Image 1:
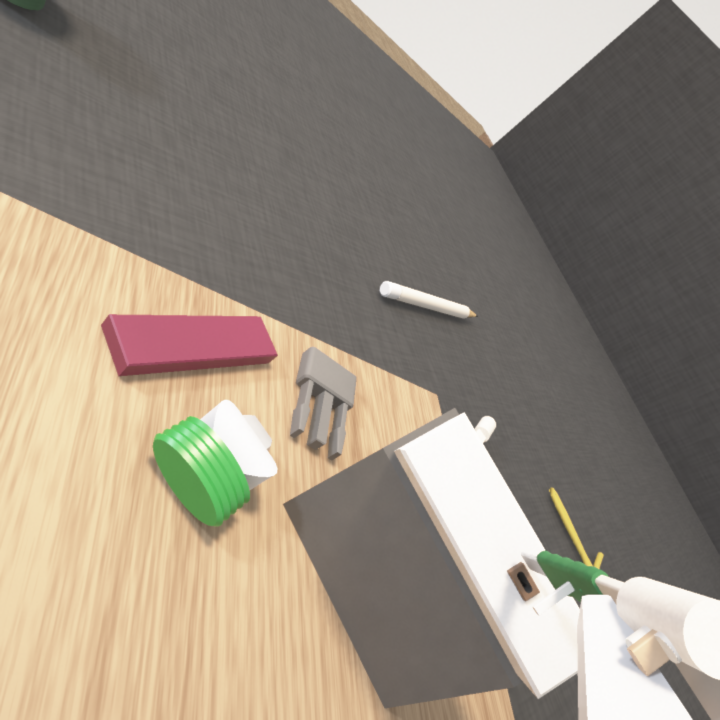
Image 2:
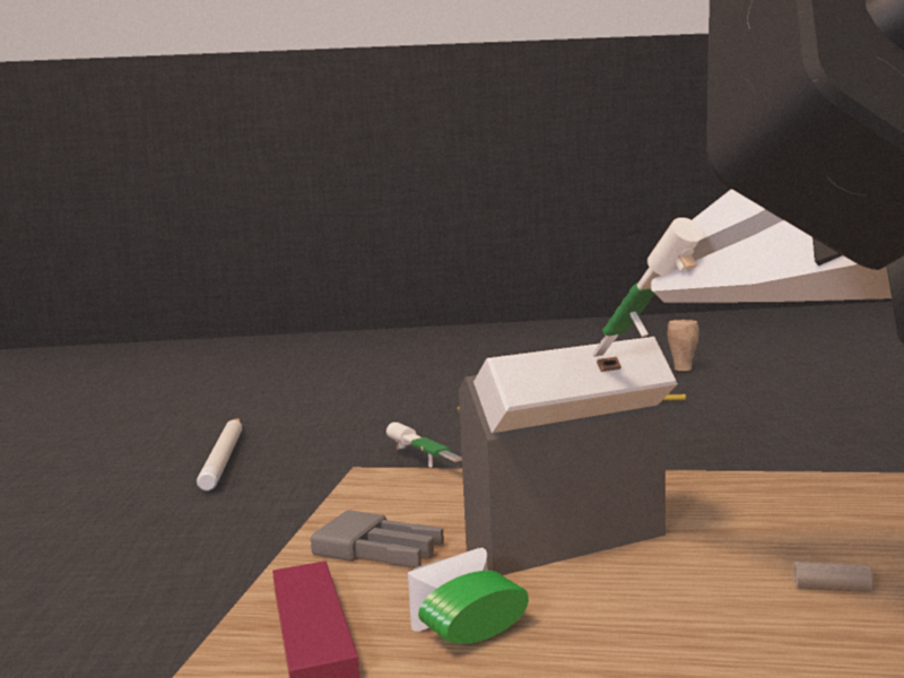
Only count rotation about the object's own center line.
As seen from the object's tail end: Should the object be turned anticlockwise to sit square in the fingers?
No
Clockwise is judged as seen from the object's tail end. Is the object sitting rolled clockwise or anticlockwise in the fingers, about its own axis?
Anticlockwise
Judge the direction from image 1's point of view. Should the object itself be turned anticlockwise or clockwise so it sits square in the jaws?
Clockwise
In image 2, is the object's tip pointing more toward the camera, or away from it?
Away
